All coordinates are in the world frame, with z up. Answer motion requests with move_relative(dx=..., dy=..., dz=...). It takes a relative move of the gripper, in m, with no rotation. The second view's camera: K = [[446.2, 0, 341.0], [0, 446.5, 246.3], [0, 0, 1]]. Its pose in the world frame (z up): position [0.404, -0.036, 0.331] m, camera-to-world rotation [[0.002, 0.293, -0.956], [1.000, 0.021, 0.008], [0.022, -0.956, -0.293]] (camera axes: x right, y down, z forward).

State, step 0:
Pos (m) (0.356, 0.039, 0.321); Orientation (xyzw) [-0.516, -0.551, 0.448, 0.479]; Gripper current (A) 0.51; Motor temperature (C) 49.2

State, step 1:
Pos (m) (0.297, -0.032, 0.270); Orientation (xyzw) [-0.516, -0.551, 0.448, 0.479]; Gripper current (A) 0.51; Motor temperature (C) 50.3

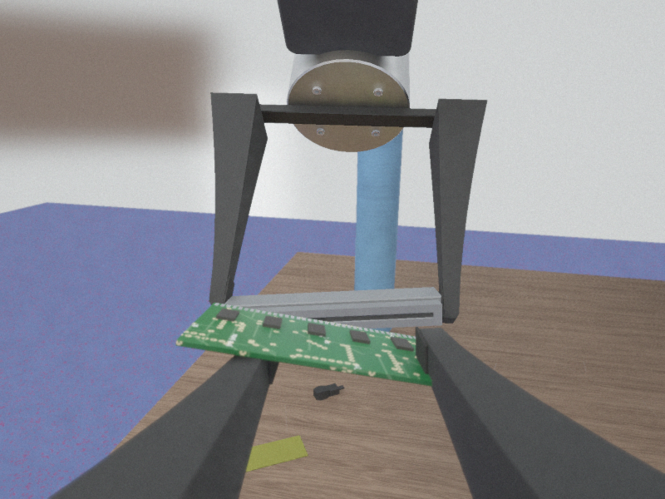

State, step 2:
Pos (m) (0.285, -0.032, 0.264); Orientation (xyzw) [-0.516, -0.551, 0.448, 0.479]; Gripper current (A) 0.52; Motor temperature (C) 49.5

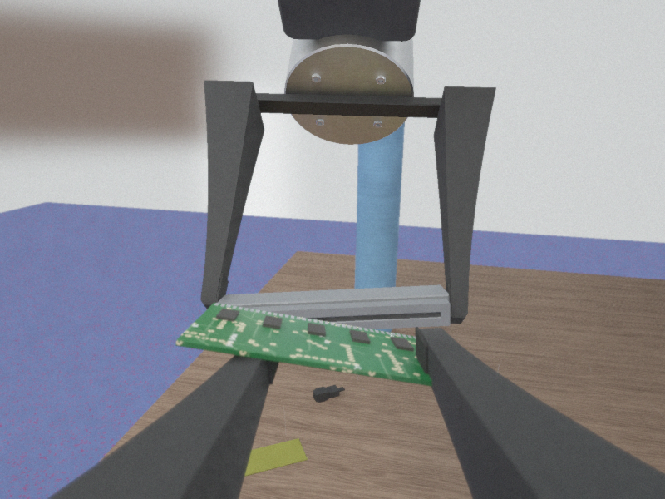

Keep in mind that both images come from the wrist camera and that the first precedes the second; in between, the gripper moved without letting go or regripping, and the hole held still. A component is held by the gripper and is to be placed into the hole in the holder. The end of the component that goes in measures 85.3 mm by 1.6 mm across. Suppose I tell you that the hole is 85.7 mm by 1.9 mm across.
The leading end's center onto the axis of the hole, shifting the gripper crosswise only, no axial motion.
move_relative(dx=0.001, dy=-0.001, dz=-0.004)
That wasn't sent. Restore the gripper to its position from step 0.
move_relative(dx=0.071, dy=0.071, dz=0.057)
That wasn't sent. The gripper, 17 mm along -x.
move_relative(dx=-0.017, dy=0.000, dz=0.000)
